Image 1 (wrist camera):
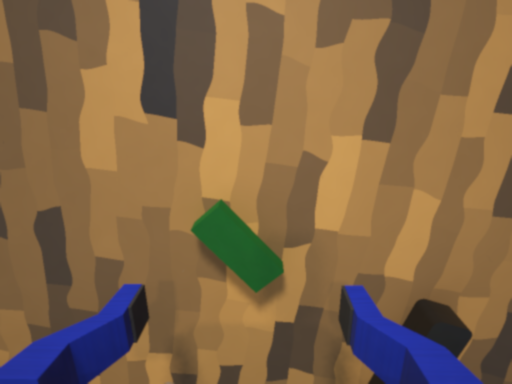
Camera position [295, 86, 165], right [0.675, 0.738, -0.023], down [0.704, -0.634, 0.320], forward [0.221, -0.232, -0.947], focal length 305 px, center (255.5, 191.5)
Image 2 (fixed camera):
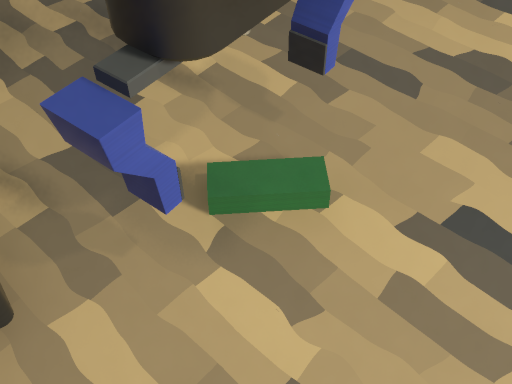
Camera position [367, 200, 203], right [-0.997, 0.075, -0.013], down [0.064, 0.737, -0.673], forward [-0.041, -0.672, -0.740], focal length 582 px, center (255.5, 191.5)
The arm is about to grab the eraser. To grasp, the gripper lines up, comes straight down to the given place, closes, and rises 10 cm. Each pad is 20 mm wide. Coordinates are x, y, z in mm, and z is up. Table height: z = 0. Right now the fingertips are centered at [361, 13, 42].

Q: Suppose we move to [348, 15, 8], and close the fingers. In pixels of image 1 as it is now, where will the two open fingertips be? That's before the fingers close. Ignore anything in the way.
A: [154, 247] and [314, 248]

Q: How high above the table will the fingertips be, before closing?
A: 8 mm

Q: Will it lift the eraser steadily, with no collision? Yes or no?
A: Yes
